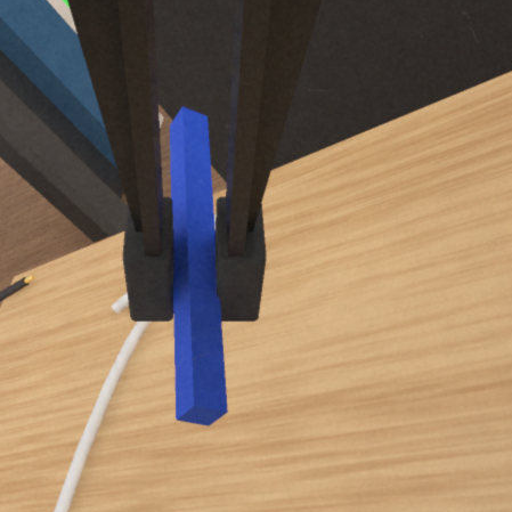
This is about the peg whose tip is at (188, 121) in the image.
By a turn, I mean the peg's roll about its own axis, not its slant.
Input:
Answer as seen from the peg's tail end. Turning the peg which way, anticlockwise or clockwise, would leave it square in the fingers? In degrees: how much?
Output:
28.4° anticlockwise
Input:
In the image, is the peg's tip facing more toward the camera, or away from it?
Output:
away
